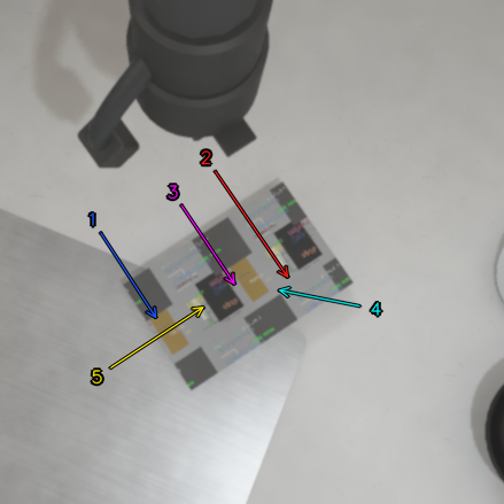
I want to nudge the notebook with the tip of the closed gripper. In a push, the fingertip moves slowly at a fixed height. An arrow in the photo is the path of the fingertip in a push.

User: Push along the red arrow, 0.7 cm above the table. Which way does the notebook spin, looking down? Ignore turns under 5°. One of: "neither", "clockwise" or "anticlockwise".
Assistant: clockwise
